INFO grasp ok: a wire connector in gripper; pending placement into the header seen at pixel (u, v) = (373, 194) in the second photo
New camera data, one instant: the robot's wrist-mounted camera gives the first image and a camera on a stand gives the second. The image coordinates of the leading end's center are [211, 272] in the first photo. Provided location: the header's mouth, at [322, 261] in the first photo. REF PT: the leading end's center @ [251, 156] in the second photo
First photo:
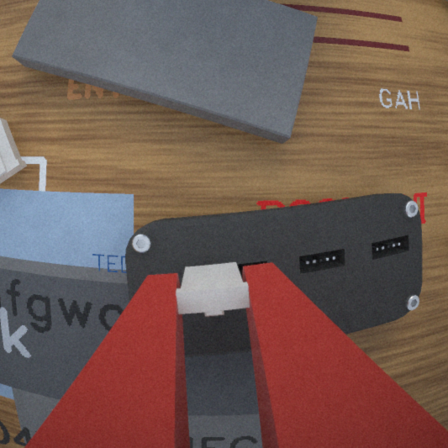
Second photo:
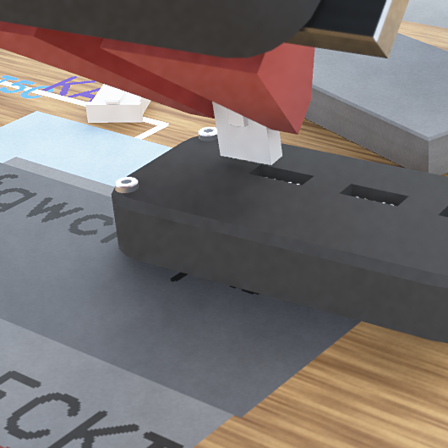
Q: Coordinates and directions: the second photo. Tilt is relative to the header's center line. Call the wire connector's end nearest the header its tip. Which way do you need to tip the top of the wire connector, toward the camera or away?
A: away
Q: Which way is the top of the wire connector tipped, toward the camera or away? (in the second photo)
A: toward
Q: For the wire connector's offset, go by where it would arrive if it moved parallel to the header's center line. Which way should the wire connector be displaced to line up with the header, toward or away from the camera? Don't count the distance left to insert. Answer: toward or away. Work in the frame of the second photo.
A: toward
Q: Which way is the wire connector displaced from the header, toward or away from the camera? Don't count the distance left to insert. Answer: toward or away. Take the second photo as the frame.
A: away
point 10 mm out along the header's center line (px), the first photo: [336, 268]
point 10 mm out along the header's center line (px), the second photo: [372, 149]
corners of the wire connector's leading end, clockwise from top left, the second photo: [220, 156], [232, 147], [282, 156], [271, 166]
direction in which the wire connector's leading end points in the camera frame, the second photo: [0.09, 0.86, 0.51]
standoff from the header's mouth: 2.0 mm
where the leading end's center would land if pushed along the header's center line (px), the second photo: [252, 165]
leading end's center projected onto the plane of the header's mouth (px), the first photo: [211, 270]
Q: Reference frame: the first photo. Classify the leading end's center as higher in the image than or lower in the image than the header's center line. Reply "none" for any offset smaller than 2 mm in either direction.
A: none
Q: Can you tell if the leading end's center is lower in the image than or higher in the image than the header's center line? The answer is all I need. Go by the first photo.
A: lower
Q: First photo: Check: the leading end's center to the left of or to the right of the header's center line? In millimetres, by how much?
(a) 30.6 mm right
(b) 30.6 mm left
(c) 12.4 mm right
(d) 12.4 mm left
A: b
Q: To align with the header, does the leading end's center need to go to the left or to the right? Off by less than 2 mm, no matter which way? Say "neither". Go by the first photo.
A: right
